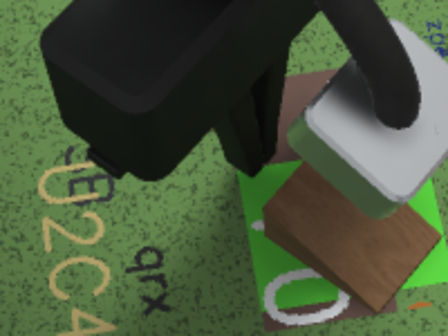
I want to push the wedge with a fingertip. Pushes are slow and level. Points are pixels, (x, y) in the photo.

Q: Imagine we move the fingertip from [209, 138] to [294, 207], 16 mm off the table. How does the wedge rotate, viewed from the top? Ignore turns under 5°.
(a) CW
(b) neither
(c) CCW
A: c
